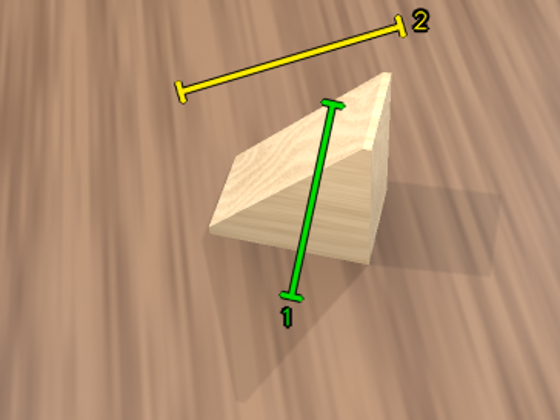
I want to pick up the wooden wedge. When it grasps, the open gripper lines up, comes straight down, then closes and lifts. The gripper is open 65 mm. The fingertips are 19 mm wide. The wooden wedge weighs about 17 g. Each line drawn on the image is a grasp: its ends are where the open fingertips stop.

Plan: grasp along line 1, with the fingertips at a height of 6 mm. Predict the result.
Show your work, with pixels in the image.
Open fingertips: (291, 296) and (332, 104)
Way in: clear.
The fingers overlap it by 34 mm from their tips.
Width at the pads: 25 mm
Once gripped, the pads press on it head-on.
Weight: about 17 g
Center of mass: (321, 178), 2 mm horizontally from the middle of where it's gripped
The pads can hold that.
Answer: It's held firmly, and lifts cleanly.
